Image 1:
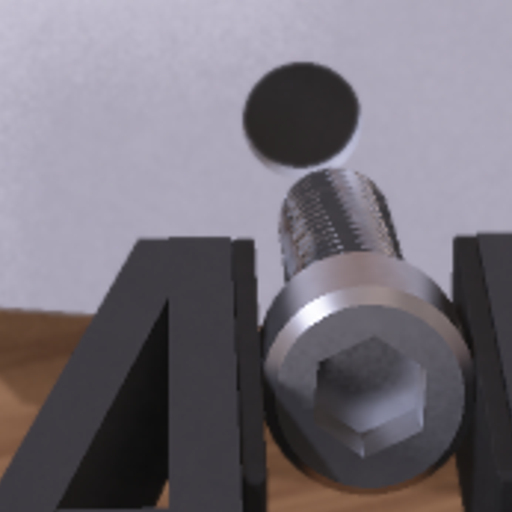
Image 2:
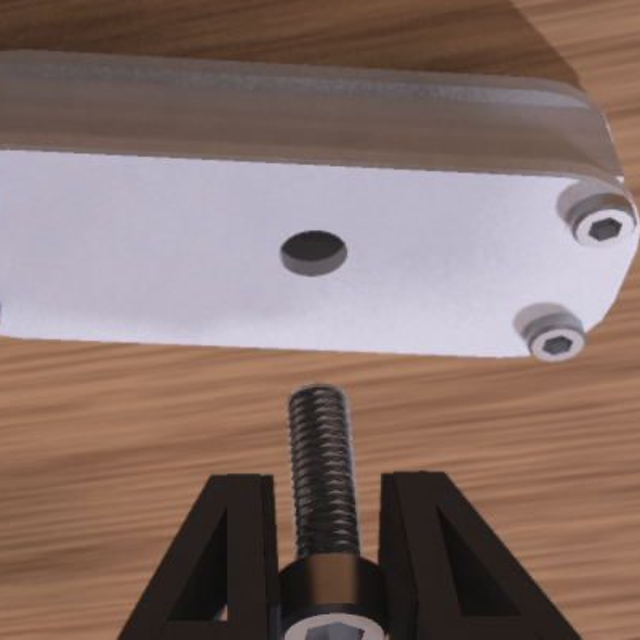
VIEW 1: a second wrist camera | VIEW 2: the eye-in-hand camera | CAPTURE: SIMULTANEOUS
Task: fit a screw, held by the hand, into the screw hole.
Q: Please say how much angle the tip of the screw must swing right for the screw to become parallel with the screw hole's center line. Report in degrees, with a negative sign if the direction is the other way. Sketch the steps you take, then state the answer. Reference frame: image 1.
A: Tip at [333, 219]
20 mm back along its center line: [363, 365]
If it were straight, that would be at [363, 364]
The difference has a component of 0.2 px left
At about 22.59 px/mm, that's 0.2 / 22.59 = 0.0 mm
Its tail end leans asin(0.0 / 20) = 0° that way
Answer: 0
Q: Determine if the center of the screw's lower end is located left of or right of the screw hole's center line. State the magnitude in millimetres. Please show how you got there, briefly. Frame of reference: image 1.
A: Tip at [333, 219], screw hole at [302, 120]
Gap along the axis ≈ 18.8 mm
Pushed straight in, it lands at [313, 120]
Its miss has a component of 10.5 px right
Scale that way ≈ 16.39 px/mm
Offset = 10.5 / 16.39 = 0.6 mm
Answer: right, 0.6 mm
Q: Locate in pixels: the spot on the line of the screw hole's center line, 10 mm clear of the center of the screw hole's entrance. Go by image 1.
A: [311, 169]
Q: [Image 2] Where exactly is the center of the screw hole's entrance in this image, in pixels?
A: [313, 253]
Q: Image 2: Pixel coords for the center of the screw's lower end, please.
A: [317, 400]
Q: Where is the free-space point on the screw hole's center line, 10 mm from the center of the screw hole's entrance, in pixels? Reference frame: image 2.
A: [318, 327]
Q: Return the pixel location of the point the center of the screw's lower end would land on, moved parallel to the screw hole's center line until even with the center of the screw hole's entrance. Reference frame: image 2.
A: [307, 253]
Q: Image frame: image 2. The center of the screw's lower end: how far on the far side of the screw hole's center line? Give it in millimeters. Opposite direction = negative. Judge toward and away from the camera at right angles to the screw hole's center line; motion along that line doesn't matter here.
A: -0.1
